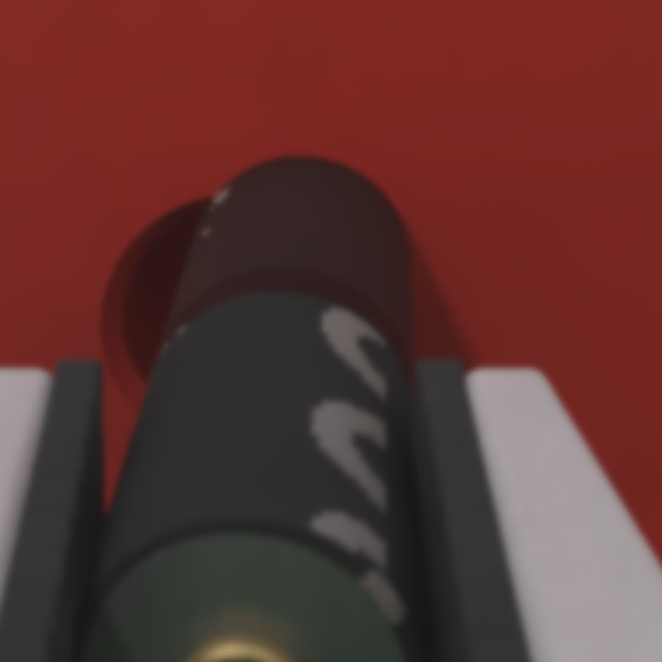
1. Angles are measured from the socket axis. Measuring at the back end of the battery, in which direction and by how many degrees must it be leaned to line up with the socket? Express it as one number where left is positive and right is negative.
-4°

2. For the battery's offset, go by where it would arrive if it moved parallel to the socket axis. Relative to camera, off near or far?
Near

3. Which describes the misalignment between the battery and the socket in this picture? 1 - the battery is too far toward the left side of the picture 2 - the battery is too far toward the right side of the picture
2

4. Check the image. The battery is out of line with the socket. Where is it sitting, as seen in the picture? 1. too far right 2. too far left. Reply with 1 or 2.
1

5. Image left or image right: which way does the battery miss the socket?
Image right
